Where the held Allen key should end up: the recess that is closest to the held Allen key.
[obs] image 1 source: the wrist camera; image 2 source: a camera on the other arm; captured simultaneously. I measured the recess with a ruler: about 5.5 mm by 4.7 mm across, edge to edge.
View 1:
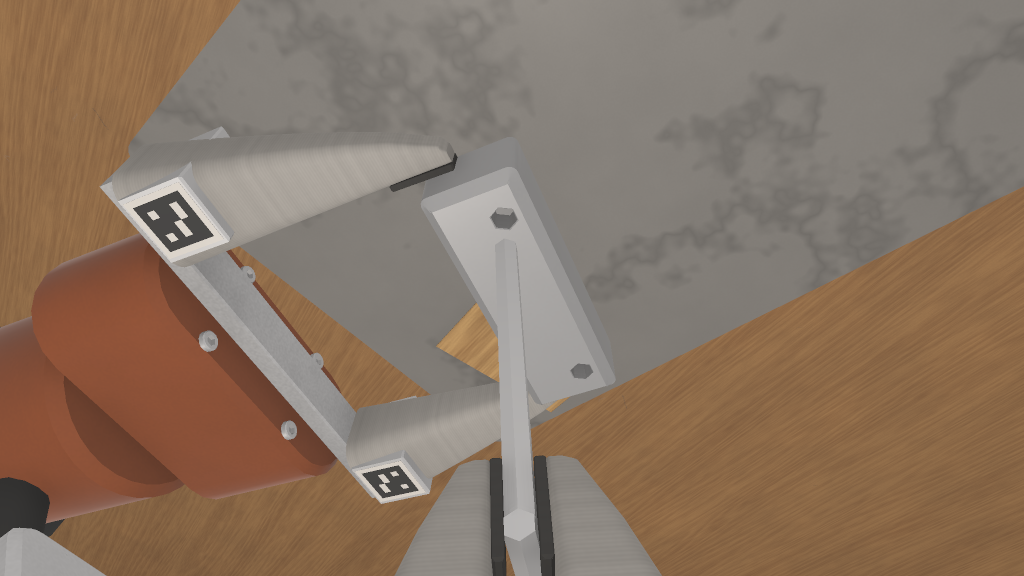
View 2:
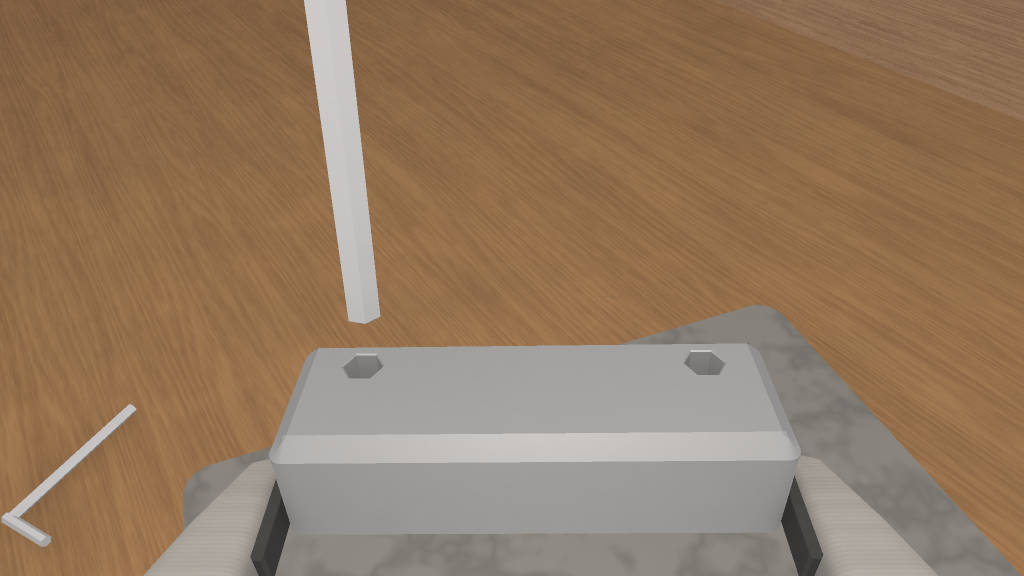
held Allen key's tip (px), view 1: (506, 247)
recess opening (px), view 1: (504, 218)
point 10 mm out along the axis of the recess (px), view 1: (503, 246)
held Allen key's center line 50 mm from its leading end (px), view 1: (517, 451)
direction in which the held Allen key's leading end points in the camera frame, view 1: [-0.04, -0.61, 0.79]
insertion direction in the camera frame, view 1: [0.01, -0.60, 0.80]
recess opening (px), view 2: (362, 365)
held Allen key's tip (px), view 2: (363, 315)
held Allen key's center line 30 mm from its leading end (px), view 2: (335, 84)
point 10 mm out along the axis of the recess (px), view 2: (351, 306)
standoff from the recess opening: 8 mm
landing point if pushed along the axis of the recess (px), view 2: (372, 365)
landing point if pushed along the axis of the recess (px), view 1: (506, 224)
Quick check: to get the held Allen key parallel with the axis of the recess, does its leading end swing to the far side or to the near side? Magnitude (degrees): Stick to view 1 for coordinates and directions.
far side, 1 deg
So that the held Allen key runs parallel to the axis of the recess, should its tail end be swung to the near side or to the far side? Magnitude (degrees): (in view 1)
near side, 1 deg
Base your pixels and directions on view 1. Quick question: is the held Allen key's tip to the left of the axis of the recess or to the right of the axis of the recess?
right
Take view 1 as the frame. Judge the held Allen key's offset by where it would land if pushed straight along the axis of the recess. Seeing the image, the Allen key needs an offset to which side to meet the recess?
The left
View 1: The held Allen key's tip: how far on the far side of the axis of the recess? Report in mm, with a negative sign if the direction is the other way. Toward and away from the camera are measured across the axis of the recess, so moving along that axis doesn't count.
1
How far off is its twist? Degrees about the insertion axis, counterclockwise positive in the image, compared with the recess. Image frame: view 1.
-14
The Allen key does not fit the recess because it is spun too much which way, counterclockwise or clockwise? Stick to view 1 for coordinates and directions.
clockwise
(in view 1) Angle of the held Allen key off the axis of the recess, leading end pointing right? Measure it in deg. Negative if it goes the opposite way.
-3
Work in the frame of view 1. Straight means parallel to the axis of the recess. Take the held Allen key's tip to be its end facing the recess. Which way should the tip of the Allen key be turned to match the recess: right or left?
Right
